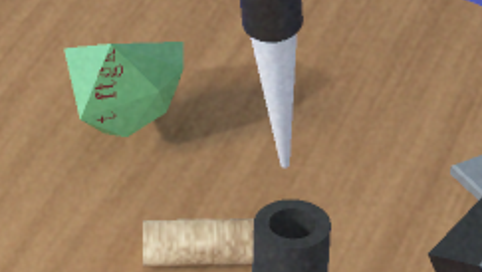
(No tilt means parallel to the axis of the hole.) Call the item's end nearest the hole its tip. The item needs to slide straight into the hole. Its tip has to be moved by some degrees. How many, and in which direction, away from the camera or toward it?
10.8 degrees, toward the camera.
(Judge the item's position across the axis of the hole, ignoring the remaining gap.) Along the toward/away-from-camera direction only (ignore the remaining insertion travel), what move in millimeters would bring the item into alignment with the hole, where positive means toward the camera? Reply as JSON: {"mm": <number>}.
{"mm": -1}
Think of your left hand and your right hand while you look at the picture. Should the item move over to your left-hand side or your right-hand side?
It should move over to the right-hand side.
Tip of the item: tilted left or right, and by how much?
Right by 4.9°
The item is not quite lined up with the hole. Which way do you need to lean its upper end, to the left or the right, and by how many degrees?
To the right, 4.9°
